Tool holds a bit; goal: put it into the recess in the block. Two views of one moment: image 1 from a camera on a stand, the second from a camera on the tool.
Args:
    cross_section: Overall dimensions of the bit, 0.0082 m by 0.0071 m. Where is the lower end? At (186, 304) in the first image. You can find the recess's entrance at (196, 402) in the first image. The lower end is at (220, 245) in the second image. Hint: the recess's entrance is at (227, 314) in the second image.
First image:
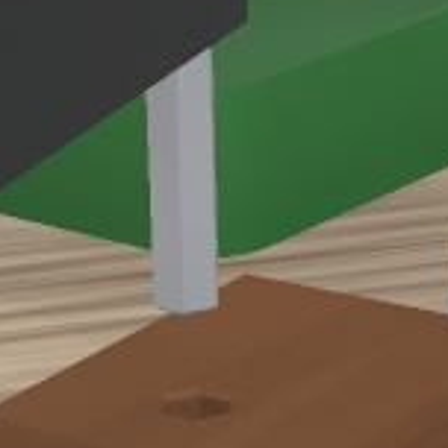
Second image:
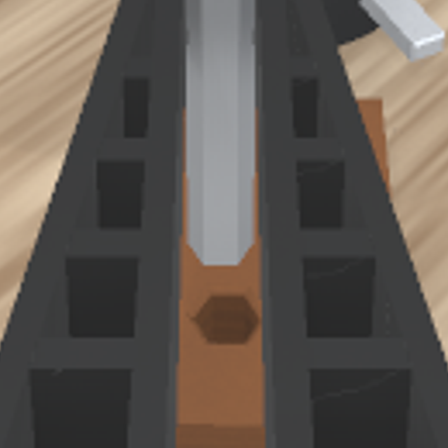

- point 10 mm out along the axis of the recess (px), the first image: (193, 322)
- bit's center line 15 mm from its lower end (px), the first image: (182, 178)
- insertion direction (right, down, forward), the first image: [0.06, 0.90, 0.44]
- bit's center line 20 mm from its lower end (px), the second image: (220, 122)
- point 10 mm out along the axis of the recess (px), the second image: (227, 257)
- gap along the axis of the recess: 12 mm
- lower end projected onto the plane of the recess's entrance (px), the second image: (220, 314)
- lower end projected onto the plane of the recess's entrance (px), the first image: (190, 401)
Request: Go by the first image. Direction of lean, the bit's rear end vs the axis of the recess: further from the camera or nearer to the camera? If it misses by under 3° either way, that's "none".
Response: none
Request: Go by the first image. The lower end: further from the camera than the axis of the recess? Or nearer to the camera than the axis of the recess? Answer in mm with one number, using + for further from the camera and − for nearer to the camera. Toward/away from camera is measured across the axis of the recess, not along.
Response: 1
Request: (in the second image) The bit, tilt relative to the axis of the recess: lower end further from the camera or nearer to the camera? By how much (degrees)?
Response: 0.5° nearer
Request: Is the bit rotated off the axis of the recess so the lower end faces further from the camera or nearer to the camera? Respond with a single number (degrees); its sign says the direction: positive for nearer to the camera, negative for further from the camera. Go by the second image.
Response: 0.5
